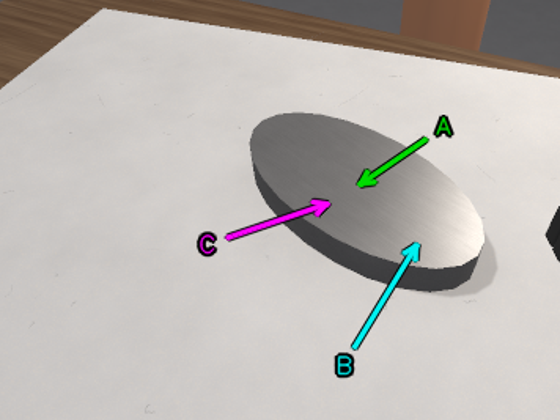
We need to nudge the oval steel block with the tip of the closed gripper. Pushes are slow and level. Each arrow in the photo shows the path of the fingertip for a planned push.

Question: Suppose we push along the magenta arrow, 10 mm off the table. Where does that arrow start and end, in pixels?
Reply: From [228, 237] to [327, 203]

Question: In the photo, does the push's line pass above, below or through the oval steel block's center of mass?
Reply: Through it

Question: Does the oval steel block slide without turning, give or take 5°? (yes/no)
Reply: yes
